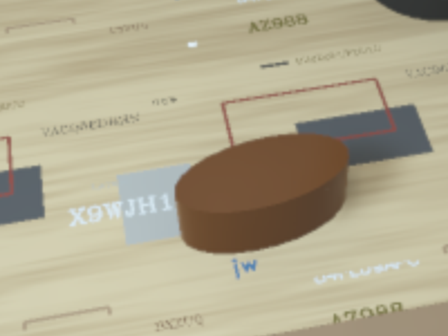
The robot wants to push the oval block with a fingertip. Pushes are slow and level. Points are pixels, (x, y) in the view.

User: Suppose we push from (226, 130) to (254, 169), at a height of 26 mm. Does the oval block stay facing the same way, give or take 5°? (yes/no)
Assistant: yes

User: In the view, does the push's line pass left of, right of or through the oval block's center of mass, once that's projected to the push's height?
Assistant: Through it

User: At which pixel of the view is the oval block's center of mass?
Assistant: (263, 193)

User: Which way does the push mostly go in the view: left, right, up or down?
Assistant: down
